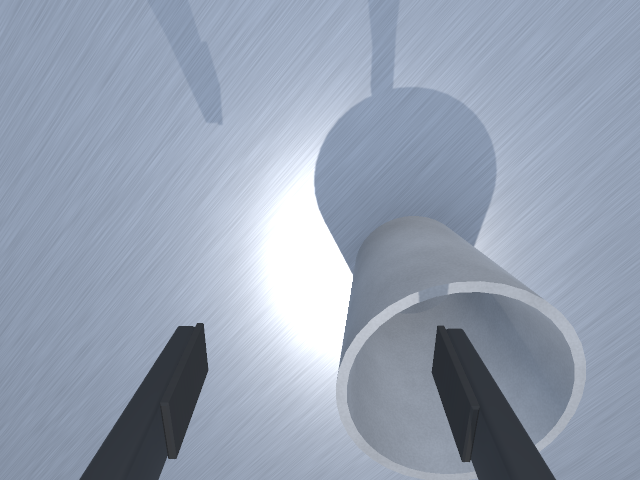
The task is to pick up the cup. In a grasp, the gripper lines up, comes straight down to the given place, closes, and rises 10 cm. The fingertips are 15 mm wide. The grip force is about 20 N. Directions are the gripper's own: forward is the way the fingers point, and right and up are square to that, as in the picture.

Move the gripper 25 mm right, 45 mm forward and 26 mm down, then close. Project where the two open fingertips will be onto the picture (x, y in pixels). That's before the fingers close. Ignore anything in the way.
[303, 334] and [465, 335]

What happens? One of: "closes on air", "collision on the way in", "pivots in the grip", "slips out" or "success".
success

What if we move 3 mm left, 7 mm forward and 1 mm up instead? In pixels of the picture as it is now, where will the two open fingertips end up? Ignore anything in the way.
[200, 329] and [417, 331]

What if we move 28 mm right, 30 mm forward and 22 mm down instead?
[312, 349] and [489, 351]

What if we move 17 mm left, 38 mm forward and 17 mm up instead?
[176, 237] and [361, 239]

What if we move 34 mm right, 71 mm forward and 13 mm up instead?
[329, 215] and [482, 217]
